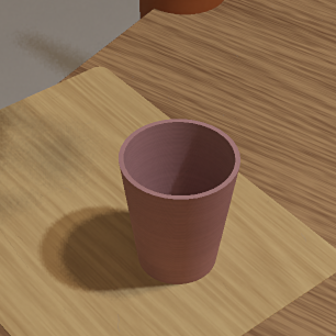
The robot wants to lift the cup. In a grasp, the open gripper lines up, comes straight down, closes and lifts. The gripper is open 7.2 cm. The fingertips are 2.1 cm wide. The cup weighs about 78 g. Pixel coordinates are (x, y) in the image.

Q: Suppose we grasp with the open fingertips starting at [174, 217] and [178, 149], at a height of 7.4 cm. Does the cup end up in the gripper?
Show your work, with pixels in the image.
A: Way in: a finger hits the cup at [192, 123].
Answer: No.
